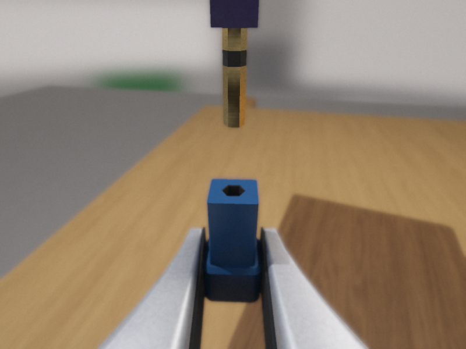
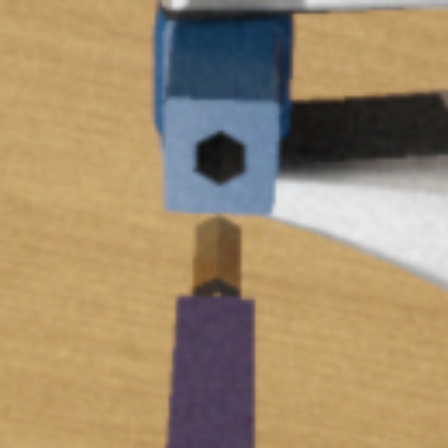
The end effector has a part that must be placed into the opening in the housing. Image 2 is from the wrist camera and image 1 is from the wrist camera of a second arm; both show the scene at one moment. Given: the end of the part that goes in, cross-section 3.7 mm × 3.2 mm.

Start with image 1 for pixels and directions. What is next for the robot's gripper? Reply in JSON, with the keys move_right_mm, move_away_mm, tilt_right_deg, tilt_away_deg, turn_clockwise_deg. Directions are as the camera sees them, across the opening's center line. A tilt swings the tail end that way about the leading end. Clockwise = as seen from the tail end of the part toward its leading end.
{"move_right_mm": 0.0, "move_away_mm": 0.0, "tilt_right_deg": 0, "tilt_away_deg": 0, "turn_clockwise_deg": 0}
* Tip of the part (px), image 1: [233, 124]
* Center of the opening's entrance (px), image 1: [233, 190]
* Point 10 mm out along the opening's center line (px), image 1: [233, 142]
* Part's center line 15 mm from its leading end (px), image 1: [234, 25]
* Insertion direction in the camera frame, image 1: [0.00, 0.87, 0.49]
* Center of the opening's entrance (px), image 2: [220, 158]
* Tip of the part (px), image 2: [218, 236]
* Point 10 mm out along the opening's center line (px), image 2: [218, 216]
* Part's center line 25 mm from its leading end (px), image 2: [211, 429]
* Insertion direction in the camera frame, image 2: [0.00, -0.60, 0.80]
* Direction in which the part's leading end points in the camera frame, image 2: [0.00, -0.59, 0.80]
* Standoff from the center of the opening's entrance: 13.3 mm
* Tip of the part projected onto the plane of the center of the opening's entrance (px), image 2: [220, 158]
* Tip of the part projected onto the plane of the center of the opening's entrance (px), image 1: [233, 190]
